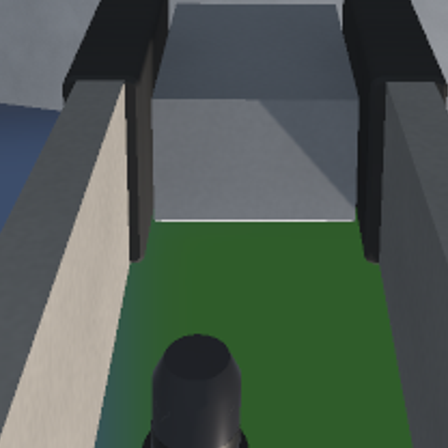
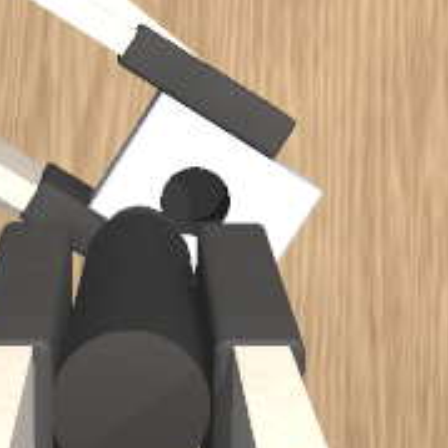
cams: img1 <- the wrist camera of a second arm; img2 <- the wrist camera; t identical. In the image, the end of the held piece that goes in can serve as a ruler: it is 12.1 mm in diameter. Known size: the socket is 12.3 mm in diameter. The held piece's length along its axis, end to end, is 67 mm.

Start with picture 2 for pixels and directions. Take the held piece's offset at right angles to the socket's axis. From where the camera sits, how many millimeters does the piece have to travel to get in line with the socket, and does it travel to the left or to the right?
10 mm, to the right

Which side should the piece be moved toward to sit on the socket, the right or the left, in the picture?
right

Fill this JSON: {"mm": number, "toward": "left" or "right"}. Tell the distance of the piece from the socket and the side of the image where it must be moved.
{"mm": 10, "toward": "right"}

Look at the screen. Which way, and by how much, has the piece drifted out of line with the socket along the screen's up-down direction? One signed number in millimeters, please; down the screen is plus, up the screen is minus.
+2 mm
